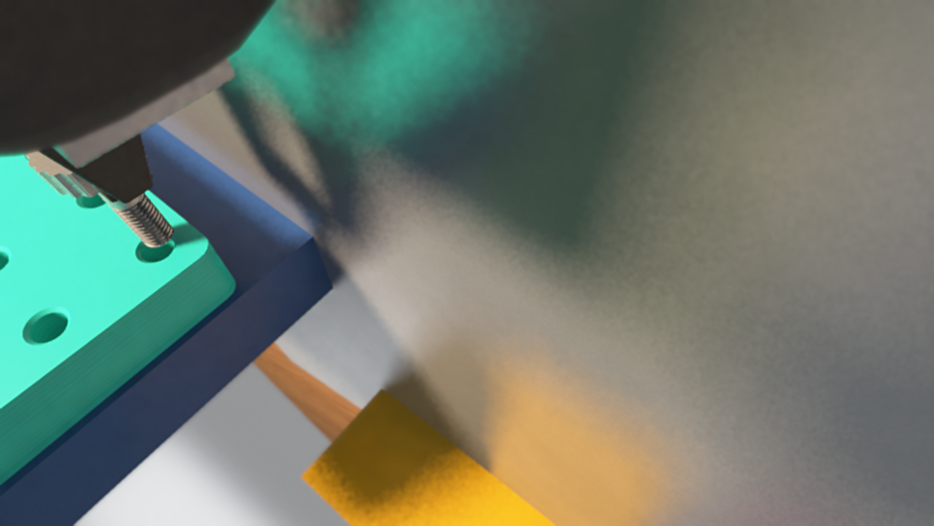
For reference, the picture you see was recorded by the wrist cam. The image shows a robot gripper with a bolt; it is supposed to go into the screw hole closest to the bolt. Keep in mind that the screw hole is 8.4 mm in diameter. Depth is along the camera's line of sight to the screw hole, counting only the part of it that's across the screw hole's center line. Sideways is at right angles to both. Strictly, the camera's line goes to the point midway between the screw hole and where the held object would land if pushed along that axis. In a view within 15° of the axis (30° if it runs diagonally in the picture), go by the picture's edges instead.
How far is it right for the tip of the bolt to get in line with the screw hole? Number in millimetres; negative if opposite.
-2.4
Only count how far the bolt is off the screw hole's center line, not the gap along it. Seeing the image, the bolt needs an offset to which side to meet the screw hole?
The left
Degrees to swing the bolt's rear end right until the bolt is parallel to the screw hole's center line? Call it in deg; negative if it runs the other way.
1.9
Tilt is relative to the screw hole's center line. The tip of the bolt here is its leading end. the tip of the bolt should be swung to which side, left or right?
left
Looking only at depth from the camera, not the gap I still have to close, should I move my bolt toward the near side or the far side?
Toward the near side.
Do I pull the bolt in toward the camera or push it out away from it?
Pull it in toward the camera, 1.2 mm.
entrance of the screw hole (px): (156, 247)
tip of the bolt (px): (159, 235)
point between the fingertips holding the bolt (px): (94, 157)
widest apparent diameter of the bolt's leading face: 32 px
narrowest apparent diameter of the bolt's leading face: 21 px
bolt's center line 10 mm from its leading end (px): (138, 212)
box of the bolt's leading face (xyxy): [144, 224, 174, 247]
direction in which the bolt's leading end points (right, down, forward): [0.00, 0.54, 0.84]
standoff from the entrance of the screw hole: 1.7 mm
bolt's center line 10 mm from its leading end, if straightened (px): (139, 211)
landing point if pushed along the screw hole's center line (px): (162, 239)
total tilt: 2.0 deg
